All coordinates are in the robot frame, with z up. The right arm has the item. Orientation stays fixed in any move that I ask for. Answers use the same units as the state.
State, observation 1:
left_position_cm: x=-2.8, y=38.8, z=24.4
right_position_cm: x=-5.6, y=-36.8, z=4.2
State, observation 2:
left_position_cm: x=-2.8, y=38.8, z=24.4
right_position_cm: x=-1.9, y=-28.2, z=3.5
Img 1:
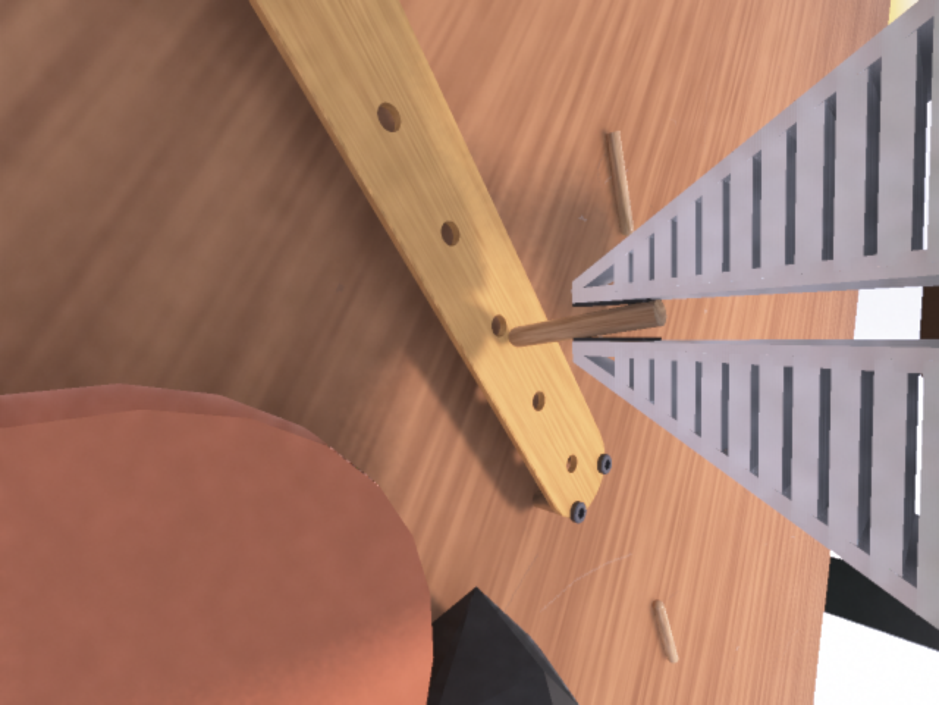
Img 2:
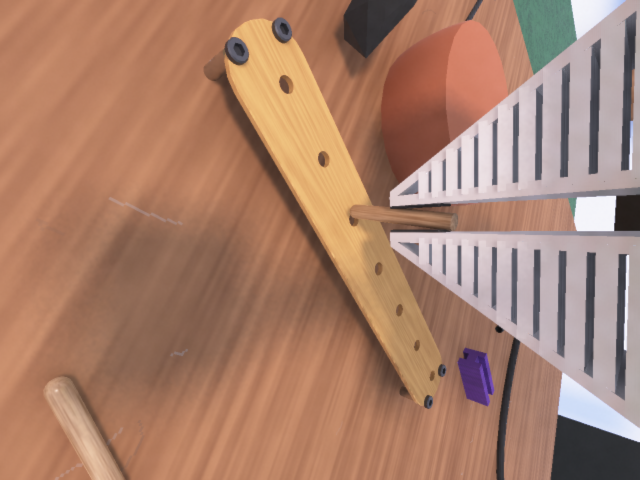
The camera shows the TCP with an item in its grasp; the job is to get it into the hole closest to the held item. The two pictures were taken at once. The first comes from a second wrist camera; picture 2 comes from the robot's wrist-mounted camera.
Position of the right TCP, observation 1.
x=-5.6, y=-36.8, z=4.2
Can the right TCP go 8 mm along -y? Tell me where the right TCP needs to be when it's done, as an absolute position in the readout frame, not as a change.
x=-1.9, y=-29.0, z=3.5
